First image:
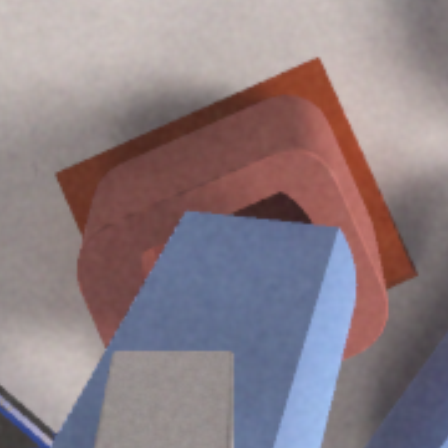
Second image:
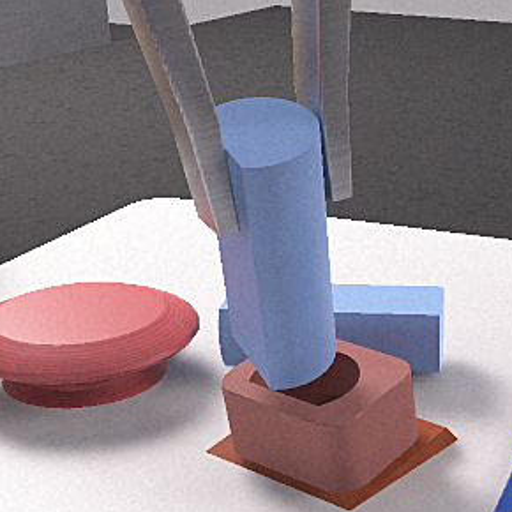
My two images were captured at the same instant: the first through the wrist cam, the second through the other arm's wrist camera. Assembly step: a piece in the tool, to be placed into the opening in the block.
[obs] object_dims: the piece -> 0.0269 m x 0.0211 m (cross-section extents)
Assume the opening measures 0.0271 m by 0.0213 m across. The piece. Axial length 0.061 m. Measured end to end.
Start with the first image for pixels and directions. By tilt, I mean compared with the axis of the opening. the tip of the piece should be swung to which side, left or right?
left
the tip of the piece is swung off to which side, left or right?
right
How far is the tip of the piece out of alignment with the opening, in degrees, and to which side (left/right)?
13 degrees, right
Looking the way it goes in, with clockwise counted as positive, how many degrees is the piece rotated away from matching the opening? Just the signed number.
+24
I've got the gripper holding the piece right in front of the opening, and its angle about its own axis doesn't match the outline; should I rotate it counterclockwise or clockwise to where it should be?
Rotate it 24° counterclockwise.
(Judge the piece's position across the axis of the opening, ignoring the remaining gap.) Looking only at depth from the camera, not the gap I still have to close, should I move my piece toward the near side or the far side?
Toward the far side.
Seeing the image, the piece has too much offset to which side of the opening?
The right
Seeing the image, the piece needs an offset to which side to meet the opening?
The left
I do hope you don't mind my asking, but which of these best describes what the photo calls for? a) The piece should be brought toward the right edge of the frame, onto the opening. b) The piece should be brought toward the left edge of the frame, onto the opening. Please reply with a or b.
b
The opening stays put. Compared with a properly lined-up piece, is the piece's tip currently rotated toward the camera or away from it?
The tip is rotated 2° away from the camera.
